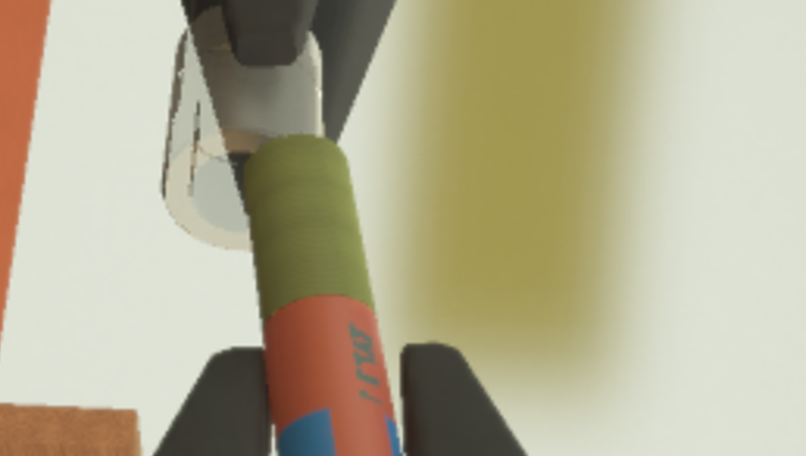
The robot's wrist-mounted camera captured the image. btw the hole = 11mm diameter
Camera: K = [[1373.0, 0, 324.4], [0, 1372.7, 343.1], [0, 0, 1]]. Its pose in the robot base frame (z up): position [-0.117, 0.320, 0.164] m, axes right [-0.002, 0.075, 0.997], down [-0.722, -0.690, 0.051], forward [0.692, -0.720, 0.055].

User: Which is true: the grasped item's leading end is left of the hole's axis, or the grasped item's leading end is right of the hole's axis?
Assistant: Right

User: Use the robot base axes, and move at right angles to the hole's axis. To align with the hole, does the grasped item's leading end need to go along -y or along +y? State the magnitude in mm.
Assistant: 6.4 mm -y

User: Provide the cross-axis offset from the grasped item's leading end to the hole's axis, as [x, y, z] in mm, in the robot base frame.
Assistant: [0.0, -6.4, -5.2]

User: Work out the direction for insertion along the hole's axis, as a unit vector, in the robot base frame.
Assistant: [1.00, 0.00, -0.01]

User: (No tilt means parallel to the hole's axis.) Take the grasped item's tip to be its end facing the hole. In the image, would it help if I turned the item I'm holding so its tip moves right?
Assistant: Yes

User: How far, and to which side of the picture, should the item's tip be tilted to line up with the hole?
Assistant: 7° to the right

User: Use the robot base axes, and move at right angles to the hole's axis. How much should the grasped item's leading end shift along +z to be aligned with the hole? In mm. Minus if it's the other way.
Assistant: -5.2

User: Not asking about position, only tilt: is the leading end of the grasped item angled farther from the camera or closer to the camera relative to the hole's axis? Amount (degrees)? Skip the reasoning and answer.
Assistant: 6° closer

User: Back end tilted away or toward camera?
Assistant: away

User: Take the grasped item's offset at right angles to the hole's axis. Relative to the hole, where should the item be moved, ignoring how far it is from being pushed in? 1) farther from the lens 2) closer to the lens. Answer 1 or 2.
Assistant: 1

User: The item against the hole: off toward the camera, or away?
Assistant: toward the camera
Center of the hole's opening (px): [242, 193]
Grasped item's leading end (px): [295, 169]
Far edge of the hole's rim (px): [241, 233]
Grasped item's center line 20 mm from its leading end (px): [319, 326]
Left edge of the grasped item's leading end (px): [245, 172]
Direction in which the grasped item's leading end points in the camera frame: [-0.12, -0.78, 0.61]
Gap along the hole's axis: 3.5 mm
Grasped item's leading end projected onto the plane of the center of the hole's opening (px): [295, 147]
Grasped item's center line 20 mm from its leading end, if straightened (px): [294, 312]
